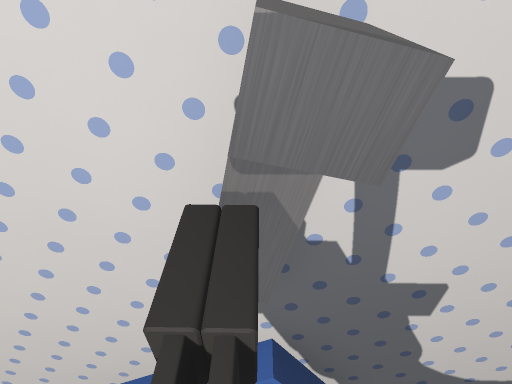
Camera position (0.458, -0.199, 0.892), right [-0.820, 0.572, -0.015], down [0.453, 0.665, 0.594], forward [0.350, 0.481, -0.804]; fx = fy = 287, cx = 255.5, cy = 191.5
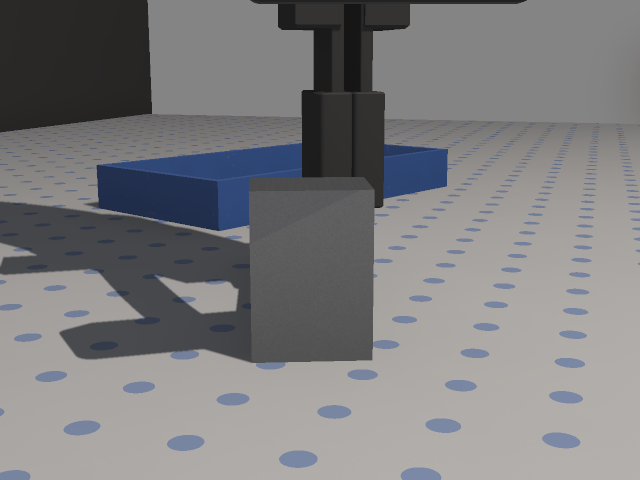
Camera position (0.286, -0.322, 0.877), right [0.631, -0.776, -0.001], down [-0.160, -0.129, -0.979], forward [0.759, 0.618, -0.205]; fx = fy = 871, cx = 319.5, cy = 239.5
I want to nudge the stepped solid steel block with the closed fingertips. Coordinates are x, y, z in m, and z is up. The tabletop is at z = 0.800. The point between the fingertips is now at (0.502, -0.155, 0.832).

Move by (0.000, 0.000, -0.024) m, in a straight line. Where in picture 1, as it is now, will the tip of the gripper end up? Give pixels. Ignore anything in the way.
(231, 187)

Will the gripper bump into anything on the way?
Yes.
